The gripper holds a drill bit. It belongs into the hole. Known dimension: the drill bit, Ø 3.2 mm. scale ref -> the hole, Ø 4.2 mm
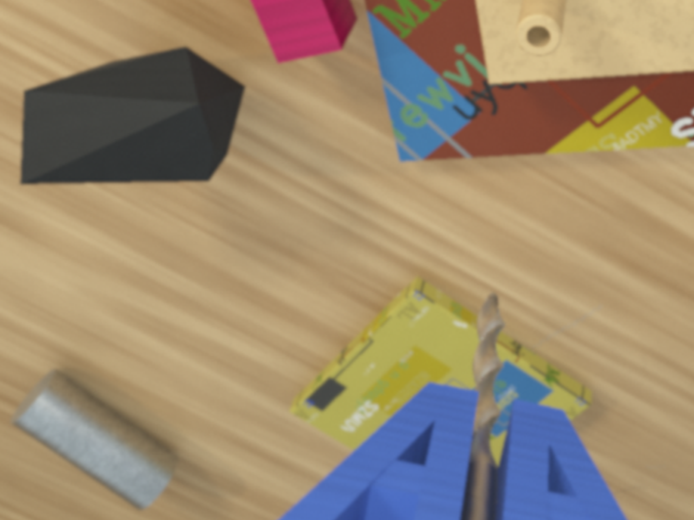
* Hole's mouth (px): (538, 36)
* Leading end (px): (492, 304)
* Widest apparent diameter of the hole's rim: 25 px
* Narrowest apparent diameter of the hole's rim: 22 px
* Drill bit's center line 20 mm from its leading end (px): (484, 411)
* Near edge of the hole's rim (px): (540, 25)
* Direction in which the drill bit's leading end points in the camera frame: [0.03, -0.33, 0.94]
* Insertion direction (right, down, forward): [0.11, -0.50, 0.86]
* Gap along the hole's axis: 68.7 mm
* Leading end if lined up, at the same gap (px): (492, 307)
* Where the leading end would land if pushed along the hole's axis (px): (538, 34)
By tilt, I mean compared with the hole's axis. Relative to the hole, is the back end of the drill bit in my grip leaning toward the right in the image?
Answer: Yes
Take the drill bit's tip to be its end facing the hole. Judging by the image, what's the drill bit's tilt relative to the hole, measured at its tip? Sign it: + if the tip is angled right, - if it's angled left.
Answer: -3°
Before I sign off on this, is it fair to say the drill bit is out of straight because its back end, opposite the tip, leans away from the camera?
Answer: No
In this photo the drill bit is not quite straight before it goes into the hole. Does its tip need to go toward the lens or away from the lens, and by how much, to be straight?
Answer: Toward the lens, 12°
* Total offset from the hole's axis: 0.4 mm
